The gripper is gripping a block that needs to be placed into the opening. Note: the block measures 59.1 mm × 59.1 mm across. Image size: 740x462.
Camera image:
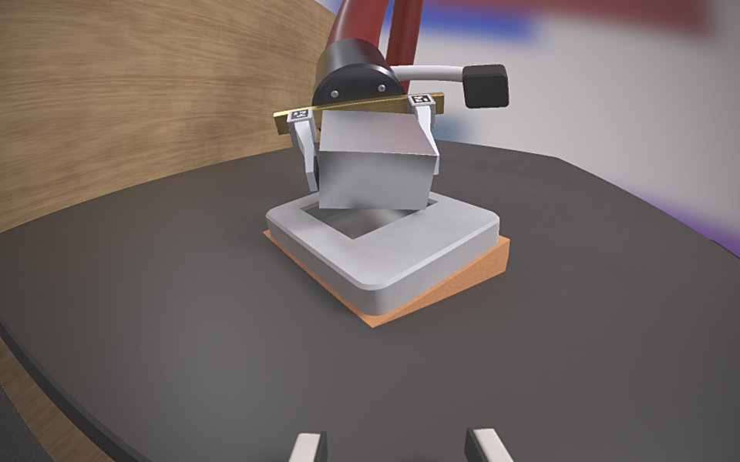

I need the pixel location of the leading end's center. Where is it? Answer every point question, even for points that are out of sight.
(368, 181)
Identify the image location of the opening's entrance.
(366, 204)
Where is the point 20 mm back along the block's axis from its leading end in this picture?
(371, 152)
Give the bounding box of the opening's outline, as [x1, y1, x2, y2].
[302, 182, 434, 237]
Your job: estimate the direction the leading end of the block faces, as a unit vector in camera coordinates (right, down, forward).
[-0.09, 0.76, 0.64]
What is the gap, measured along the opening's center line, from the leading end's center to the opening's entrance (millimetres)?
14.5
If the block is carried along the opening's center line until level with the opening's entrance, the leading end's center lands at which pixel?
(371, 202)
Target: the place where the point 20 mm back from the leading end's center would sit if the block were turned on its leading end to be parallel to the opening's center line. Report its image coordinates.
(365, 149)
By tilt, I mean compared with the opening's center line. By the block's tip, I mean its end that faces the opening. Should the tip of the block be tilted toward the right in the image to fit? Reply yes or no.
yes
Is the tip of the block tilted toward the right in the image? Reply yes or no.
no
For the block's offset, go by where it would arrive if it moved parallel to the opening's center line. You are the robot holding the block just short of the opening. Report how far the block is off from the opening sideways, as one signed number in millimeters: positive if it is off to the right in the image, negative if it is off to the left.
+3.3 mm
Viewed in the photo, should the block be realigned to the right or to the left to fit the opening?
Left
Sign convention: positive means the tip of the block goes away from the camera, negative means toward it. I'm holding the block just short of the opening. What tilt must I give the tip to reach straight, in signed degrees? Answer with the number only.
-13.2
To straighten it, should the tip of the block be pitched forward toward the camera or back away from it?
The tip should be pitched forward toward the camera.
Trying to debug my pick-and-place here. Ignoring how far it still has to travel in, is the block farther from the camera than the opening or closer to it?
Farther
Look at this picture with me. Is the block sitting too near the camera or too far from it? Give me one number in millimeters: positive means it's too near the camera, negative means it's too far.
-2.5 mm
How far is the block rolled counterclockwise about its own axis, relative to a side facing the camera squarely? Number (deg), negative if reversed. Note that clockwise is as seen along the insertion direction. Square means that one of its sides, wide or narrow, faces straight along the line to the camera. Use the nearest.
7.8
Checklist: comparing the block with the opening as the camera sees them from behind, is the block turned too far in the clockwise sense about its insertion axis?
Yes
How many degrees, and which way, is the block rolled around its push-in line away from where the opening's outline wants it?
31.7° clockwise.
